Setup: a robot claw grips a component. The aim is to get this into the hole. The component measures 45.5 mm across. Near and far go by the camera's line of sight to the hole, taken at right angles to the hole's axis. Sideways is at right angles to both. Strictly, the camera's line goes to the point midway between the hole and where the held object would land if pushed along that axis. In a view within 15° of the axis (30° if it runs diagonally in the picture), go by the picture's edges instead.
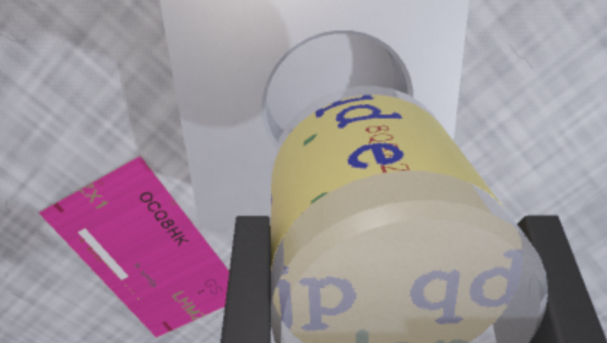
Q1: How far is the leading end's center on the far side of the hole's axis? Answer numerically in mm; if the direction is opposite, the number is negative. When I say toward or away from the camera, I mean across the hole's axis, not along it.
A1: 1
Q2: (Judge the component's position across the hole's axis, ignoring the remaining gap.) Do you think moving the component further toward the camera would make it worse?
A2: No
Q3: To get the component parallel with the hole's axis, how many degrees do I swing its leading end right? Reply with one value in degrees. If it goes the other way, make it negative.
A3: -1
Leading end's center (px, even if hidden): (358, 168)
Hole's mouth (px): (337, 107)
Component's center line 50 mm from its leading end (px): (399, 297)
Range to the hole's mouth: 17.2 cm
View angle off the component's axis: 28°
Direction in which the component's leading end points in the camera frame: [0.01, -0.50, 0.87]
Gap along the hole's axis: 41 mm
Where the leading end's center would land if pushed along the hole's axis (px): (337, 111)
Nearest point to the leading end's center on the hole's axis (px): (358, 163)
